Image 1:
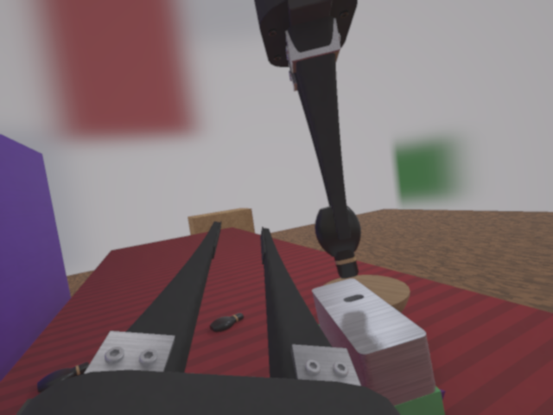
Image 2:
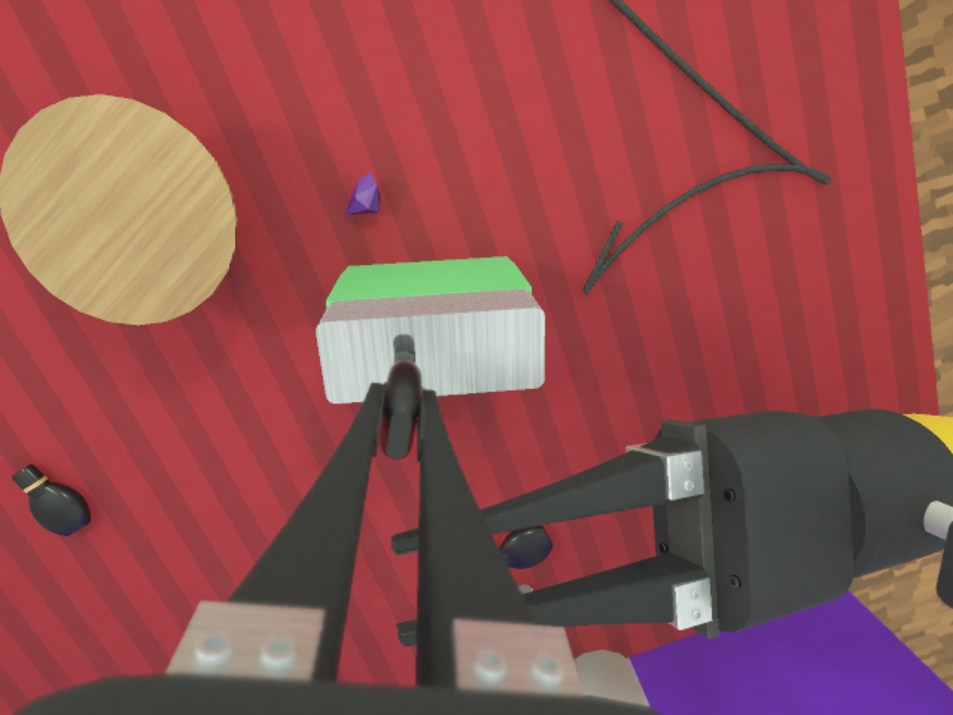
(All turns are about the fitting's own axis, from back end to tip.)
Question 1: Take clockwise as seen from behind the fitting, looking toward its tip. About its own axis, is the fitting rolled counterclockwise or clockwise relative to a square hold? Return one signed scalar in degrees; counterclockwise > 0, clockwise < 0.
0
